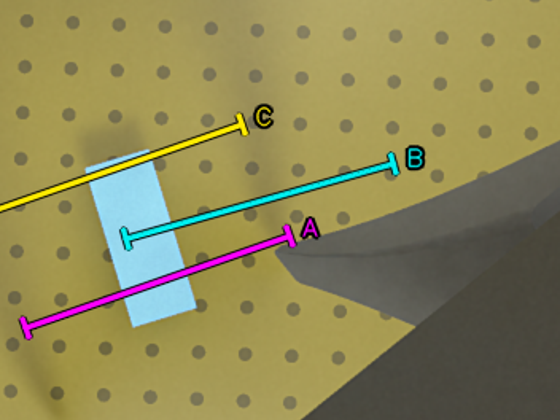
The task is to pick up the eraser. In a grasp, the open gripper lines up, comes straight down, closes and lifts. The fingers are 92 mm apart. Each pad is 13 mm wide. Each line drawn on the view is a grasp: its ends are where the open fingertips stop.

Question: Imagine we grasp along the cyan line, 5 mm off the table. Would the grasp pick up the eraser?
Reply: No
